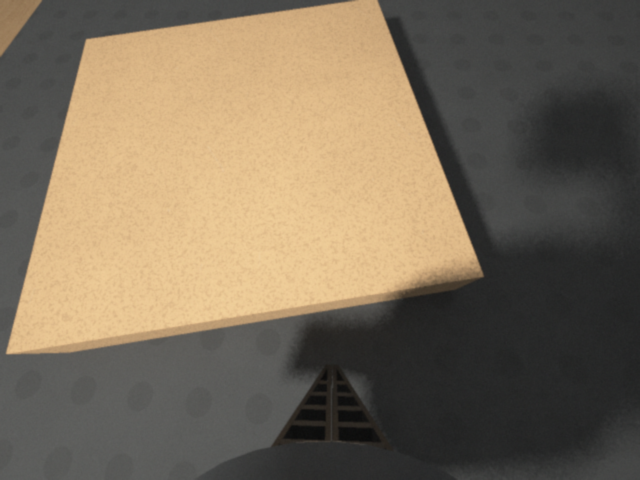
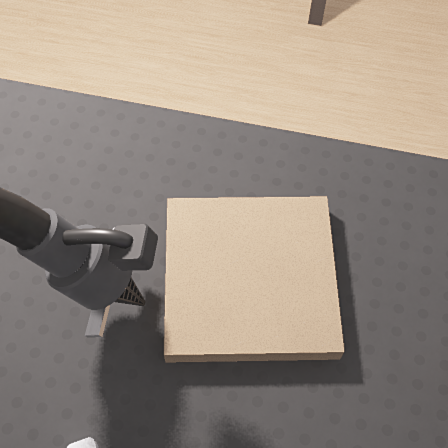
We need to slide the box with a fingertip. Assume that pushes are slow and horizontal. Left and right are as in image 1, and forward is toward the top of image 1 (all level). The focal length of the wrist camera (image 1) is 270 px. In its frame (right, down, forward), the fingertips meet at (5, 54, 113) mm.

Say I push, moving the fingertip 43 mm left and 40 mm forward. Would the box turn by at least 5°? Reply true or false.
true

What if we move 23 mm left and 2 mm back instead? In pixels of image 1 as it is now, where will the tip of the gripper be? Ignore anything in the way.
(276, 375)

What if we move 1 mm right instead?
(335, 369)

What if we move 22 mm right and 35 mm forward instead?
(377, 285)
